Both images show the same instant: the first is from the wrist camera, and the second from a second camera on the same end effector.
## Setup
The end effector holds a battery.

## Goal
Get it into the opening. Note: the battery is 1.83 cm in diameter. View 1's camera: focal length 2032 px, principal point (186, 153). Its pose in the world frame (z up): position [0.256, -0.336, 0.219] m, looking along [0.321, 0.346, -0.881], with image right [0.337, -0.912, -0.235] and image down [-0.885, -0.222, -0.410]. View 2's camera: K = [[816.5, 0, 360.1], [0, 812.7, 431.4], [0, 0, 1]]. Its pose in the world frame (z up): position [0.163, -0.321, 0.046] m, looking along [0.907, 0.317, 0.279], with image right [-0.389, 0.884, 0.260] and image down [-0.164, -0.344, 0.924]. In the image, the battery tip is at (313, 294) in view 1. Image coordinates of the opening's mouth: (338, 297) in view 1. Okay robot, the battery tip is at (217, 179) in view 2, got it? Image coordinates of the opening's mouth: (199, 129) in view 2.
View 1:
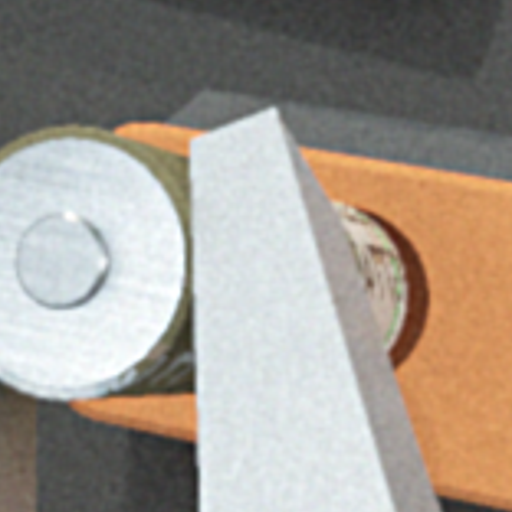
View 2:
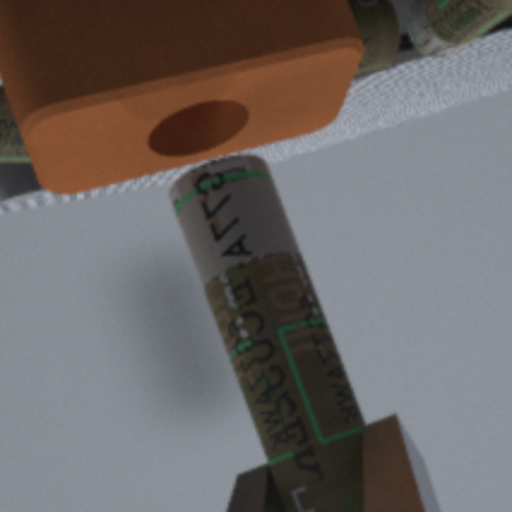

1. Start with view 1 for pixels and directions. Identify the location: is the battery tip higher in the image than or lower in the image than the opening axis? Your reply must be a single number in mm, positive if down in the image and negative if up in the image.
0.0

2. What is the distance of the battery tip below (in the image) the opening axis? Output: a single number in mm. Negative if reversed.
0.0
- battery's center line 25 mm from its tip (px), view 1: (239, 284)
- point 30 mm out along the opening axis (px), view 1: (255, 287)
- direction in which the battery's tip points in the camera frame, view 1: [0.31, 0.10, 0.95]
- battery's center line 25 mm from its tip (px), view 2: (267, 310)
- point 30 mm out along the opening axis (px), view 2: (258, 286)
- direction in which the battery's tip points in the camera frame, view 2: [-0.35, -0.94, 0.03]
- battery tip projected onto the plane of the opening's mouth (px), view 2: (199, 129)
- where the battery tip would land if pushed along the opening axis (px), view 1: (337, 297)
